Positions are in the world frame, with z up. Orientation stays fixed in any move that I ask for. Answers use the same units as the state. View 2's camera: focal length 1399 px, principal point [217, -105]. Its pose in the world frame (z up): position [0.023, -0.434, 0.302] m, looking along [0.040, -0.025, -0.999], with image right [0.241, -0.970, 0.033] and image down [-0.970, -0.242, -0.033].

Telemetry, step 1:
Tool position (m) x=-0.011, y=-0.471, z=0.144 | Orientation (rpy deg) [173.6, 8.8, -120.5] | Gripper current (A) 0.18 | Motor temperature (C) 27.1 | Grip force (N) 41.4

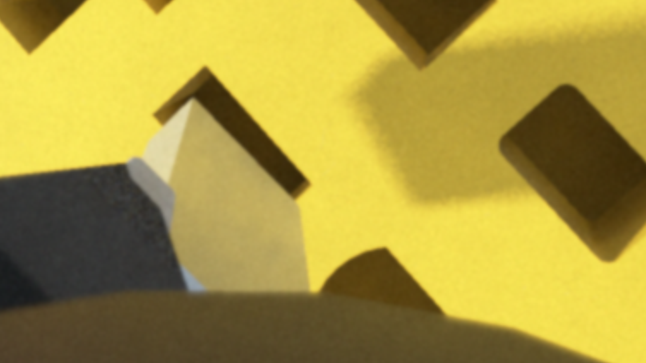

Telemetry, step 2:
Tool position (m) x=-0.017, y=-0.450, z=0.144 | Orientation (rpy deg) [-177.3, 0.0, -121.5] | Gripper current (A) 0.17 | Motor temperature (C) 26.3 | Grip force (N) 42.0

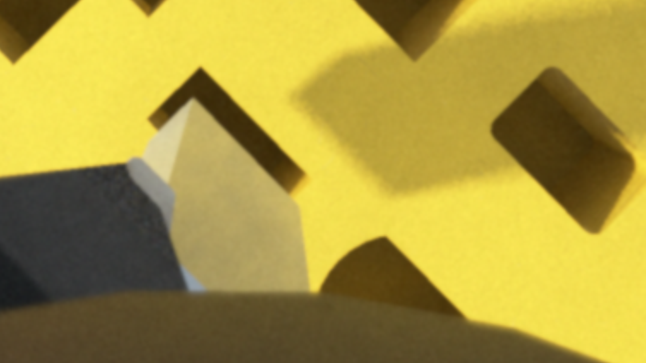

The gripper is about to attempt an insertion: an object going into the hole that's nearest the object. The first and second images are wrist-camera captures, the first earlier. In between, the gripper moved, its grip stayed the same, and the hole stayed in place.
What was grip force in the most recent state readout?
42.0 N
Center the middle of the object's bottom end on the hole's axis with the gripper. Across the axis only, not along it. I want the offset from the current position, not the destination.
x=0.002, y=-0.001, z=0.000
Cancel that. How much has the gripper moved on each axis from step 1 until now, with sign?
x=-0.006, y=0.021, z=0.000
